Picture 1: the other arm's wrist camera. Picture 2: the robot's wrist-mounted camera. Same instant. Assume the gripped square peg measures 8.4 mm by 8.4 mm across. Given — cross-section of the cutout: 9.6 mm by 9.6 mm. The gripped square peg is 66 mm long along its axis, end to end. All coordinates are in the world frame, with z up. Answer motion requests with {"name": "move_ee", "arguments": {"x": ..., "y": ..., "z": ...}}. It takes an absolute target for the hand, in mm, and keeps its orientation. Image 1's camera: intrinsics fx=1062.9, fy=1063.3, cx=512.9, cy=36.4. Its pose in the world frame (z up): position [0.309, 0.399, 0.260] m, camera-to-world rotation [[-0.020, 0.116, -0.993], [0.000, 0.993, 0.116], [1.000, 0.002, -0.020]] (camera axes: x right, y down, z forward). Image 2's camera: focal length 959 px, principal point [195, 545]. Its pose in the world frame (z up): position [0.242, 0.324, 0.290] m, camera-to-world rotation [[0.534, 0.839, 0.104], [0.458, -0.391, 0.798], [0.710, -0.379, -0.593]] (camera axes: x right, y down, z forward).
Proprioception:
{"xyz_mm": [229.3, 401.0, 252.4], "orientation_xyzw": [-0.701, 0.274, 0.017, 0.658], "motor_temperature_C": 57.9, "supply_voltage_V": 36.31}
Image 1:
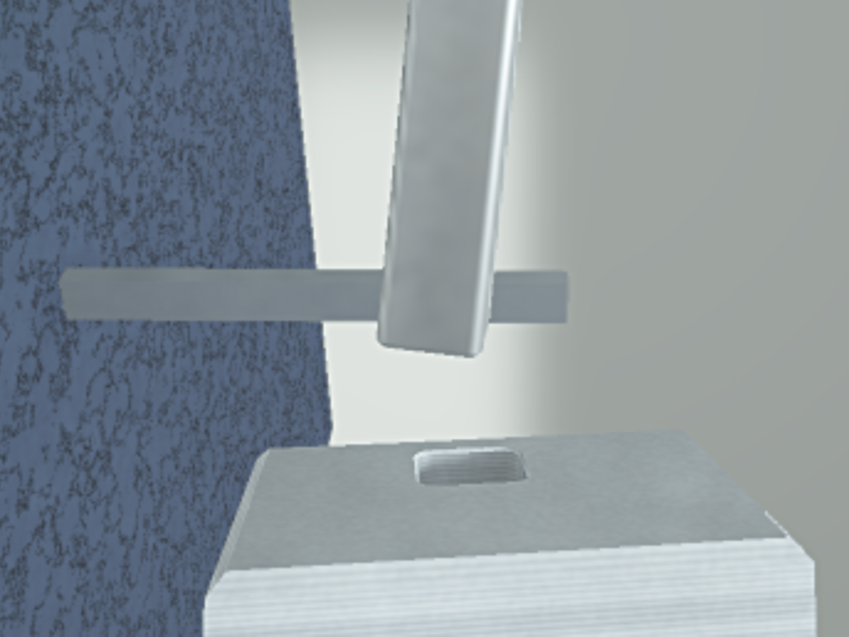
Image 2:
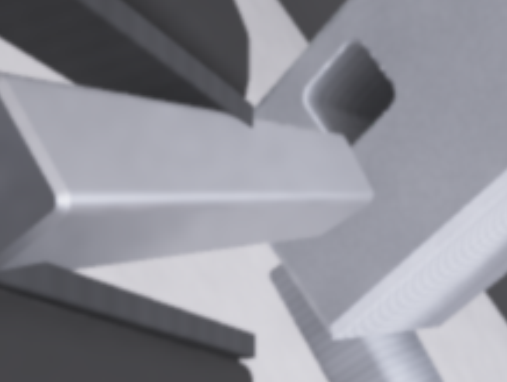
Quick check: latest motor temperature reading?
57.9 C

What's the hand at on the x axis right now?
229.3
